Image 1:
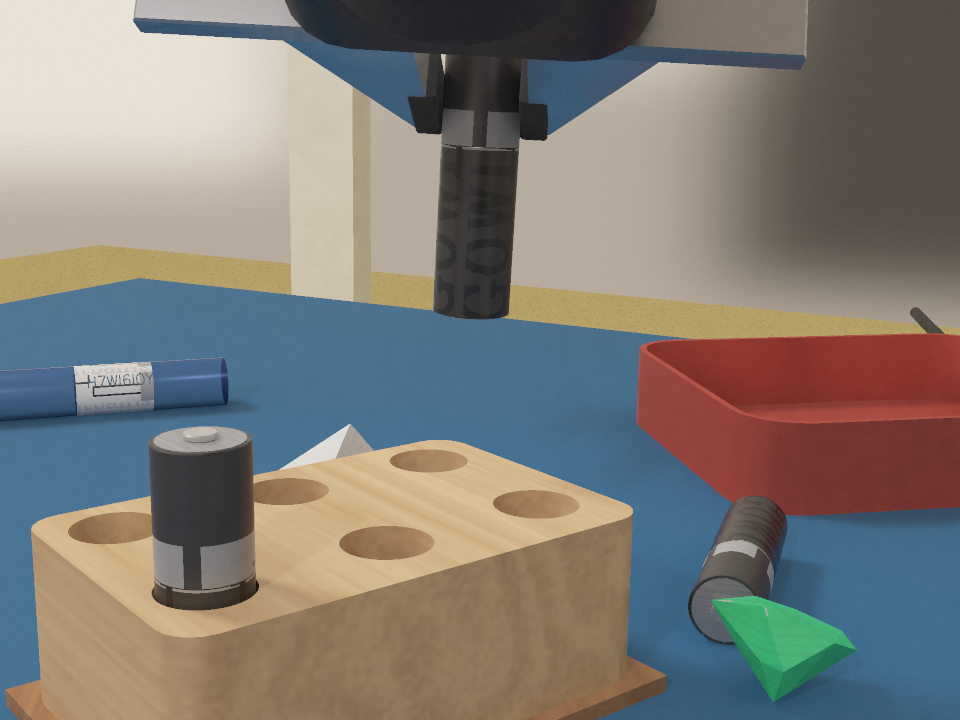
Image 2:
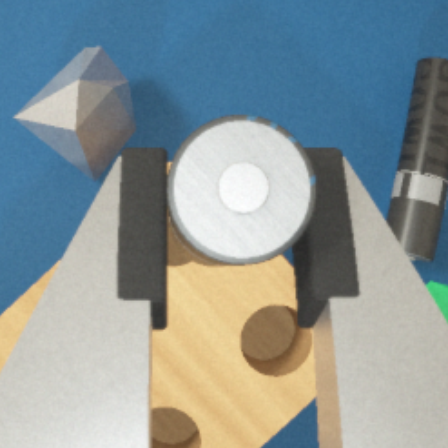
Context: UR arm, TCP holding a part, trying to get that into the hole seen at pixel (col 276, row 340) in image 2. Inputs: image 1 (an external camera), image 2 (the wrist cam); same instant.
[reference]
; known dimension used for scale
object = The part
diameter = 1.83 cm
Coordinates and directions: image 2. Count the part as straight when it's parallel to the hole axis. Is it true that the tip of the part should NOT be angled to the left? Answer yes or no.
yes

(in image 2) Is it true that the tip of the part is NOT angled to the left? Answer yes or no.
no

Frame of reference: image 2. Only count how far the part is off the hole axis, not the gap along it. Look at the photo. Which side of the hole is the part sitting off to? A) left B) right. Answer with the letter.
A

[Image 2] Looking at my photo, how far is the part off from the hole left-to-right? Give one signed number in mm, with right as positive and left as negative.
-17.5 mm

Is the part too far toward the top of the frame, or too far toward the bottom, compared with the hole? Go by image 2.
Too far toward the top

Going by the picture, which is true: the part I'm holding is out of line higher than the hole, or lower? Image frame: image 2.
higher
